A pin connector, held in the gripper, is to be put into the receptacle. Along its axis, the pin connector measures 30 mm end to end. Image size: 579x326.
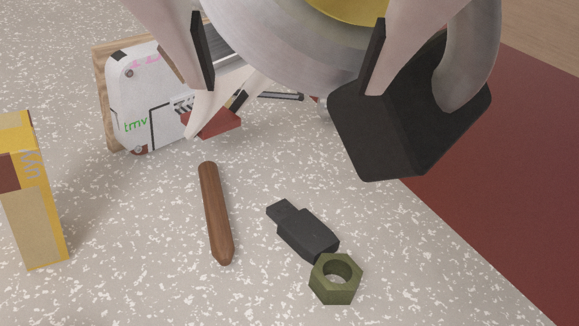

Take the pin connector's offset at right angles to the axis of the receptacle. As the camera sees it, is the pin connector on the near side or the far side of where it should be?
the near side

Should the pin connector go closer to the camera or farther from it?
Farther

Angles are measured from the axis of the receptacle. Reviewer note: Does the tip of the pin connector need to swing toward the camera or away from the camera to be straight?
The tip needs to swing 7° toward the camera.

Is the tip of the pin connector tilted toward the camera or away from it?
away

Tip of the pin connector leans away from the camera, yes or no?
Yes
